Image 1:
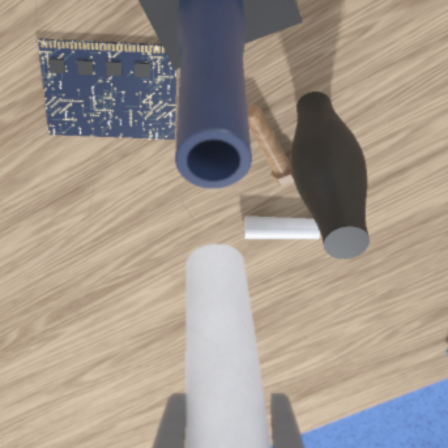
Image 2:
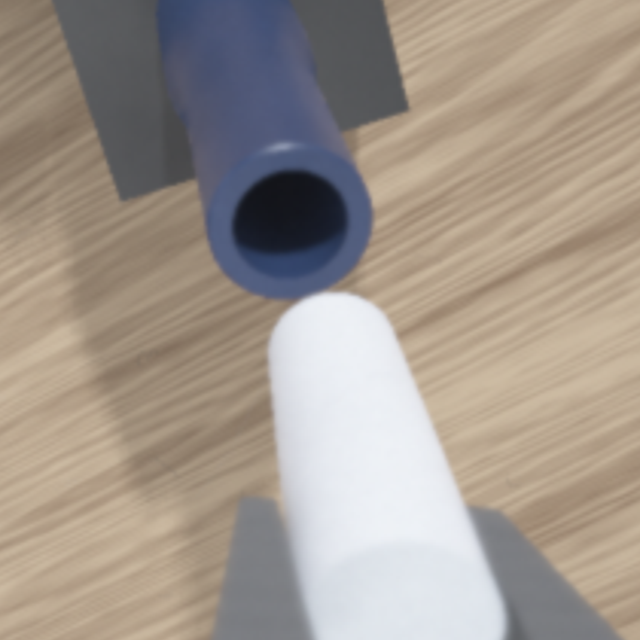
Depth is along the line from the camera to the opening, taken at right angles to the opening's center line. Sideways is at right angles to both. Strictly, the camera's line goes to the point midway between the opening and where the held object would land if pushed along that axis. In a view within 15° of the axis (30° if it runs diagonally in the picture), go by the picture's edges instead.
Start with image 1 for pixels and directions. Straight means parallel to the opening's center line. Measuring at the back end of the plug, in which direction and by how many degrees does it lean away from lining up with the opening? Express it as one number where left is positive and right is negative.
-2°
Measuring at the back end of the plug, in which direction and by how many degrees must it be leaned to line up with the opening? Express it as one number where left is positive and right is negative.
+2°
